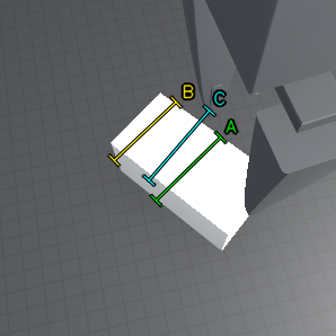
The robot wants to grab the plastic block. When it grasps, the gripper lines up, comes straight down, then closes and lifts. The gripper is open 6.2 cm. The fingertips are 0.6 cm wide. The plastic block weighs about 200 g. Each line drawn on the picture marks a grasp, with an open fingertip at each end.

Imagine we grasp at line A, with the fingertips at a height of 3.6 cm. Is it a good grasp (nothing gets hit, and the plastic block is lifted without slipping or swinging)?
Yes.
